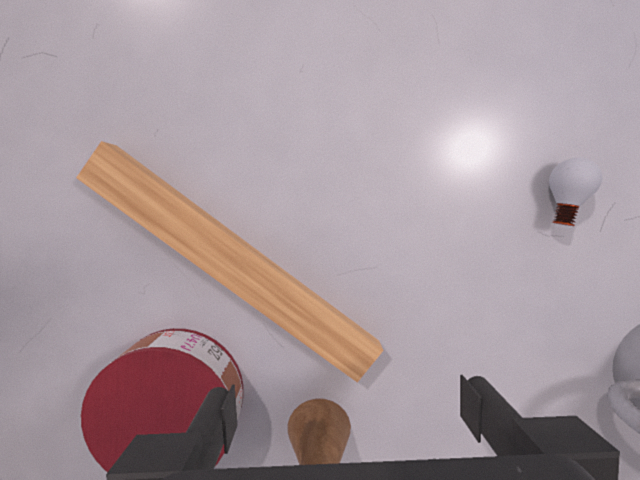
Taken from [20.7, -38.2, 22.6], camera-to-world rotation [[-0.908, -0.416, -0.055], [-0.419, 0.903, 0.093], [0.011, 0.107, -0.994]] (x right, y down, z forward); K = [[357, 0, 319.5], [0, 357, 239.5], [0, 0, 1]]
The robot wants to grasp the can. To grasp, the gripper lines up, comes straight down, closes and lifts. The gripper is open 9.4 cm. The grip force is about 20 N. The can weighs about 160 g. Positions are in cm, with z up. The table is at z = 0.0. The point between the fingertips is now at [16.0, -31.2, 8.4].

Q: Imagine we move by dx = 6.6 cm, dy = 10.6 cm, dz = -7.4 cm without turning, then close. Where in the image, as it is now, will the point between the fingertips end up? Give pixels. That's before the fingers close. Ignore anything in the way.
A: [175, 437]

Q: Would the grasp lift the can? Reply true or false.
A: true

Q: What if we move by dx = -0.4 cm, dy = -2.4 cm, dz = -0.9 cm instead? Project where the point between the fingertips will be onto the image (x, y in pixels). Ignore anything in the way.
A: [376, 344]

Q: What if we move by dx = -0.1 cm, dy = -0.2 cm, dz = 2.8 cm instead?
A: [360, 441]
